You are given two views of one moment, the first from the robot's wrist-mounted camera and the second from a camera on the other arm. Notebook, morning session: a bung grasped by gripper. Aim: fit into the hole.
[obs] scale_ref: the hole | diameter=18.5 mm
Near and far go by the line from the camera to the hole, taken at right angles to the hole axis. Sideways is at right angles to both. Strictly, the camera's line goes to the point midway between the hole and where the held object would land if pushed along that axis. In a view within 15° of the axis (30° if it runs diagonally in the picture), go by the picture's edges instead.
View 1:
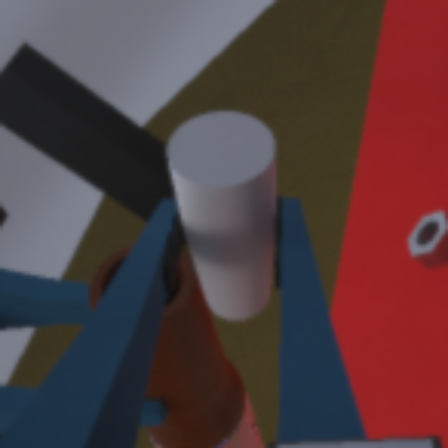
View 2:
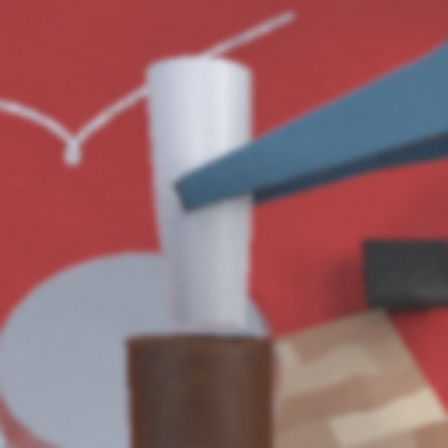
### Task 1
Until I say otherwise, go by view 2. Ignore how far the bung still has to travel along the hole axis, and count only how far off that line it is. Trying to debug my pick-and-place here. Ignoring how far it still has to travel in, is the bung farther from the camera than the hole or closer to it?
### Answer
Farther
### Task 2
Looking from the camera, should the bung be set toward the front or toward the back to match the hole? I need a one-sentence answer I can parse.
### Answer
It should be set toward the front.
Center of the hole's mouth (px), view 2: (200, 337)
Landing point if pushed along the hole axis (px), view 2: (208, 329)
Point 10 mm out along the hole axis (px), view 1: (130, 255)
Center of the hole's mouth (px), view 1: (142, 282)
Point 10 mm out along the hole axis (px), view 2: (198, 274)
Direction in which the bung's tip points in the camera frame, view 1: [-0.03, 0.67, 0.74]
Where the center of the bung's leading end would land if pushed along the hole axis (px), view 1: (238, 295)
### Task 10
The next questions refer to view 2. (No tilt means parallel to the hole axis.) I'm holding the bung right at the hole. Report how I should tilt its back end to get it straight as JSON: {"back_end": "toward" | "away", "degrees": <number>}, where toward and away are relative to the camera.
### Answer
{"back_end": "toward", "degrees": 5}
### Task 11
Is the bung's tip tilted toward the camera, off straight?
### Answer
Yes.
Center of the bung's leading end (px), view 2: (208, 325)
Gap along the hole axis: 1 mm
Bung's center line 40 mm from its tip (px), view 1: (223, 163)
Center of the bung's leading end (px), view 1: (238, 293)
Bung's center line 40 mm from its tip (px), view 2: (200, 99)
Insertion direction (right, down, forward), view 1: [0.06, 0.66, 0.75]
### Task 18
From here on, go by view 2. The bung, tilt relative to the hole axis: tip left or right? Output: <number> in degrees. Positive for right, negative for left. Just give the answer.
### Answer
1
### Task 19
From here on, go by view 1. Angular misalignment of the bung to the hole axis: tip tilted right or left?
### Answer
Left
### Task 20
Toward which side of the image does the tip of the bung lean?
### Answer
Left
